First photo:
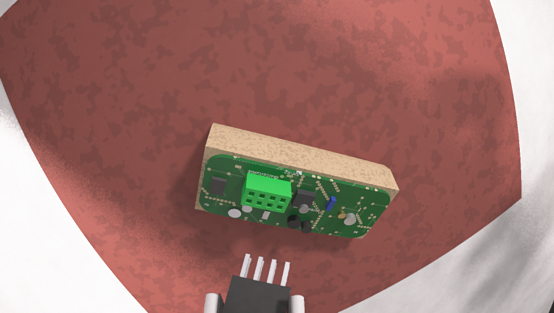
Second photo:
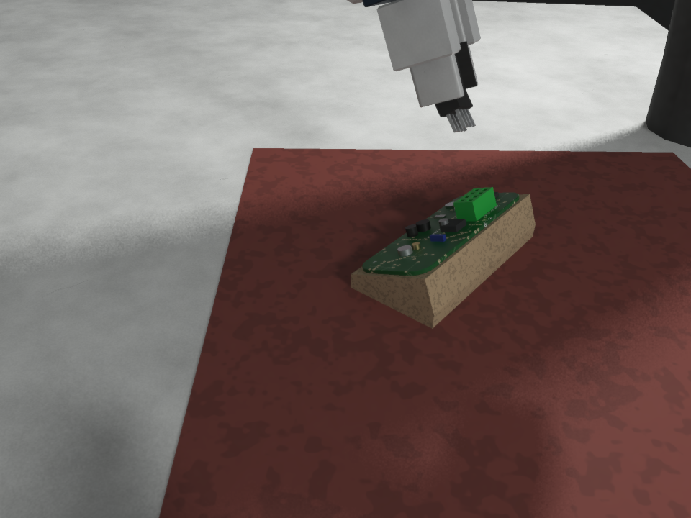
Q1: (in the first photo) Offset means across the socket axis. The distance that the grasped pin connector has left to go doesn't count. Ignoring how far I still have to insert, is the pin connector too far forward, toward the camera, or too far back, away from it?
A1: It's too far forward.
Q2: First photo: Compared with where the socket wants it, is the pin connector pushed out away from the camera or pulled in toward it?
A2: Pulled in
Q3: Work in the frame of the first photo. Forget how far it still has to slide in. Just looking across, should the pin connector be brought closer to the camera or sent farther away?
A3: farther away
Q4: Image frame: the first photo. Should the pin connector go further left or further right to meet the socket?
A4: left
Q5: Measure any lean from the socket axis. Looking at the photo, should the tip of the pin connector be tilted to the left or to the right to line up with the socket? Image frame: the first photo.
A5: To the left.
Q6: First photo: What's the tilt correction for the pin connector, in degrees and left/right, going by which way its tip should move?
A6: 12° left
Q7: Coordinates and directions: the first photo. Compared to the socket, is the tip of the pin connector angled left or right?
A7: Right.
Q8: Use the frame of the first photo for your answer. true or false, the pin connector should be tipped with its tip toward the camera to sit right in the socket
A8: false
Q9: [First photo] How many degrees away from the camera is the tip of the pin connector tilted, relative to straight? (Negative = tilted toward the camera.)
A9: -17°
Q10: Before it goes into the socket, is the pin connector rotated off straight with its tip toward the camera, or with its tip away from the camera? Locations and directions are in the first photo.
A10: It's rotated with its tip toward the camera.
